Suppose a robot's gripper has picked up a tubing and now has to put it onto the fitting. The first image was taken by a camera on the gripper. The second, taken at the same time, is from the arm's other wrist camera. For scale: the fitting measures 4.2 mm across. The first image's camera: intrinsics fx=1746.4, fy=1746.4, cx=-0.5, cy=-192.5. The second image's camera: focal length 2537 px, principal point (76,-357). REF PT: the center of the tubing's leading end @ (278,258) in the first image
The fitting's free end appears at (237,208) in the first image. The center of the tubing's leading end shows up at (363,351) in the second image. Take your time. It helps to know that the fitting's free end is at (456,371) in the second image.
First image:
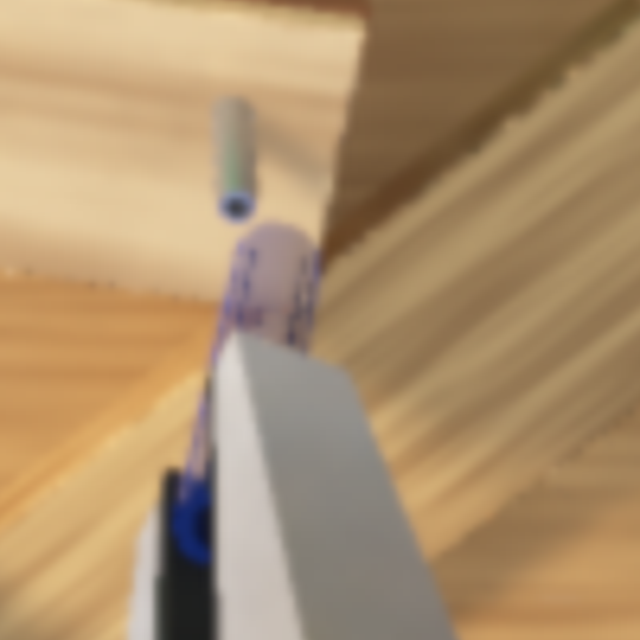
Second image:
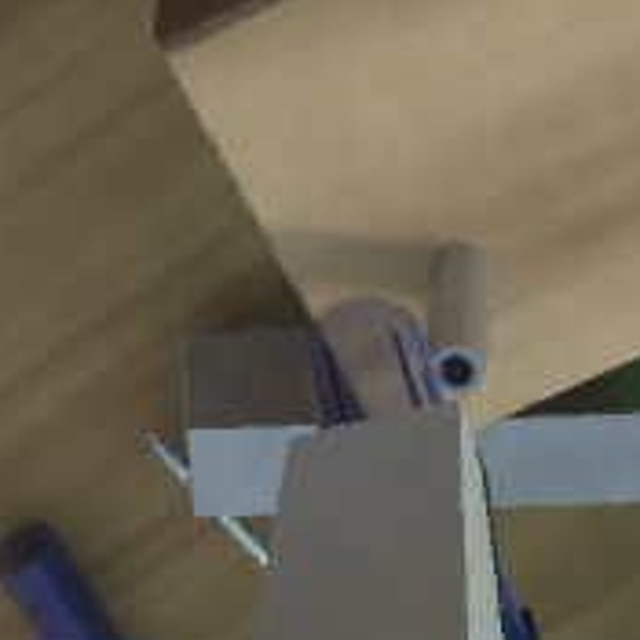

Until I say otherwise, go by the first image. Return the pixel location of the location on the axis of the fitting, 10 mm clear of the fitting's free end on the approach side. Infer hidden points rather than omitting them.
(240,280)

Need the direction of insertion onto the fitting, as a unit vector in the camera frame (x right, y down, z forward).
[0.10, -0.38, 0.92]

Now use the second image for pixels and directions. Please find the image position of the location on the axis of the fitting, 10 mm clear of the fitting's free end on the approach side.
(452,448)

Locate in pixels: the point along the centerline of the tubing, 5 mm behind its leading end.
(374,388)

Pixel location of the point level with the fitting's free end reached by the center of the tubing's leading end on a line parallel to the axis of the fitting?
(364,345)

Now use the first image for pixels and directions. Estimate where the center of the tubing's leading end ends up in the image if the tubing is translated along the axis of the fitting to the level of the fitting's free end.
(277,251)

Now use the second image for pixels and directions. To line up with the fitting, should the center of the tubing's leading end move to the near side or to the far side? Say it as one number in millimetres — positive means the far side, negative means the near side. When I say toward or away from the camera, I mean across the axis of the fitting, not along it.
+0.9

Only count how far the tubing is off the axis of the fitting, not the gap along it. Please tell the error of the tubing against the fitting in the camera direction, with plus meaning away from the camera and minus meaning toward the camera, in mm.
-0.9 mm
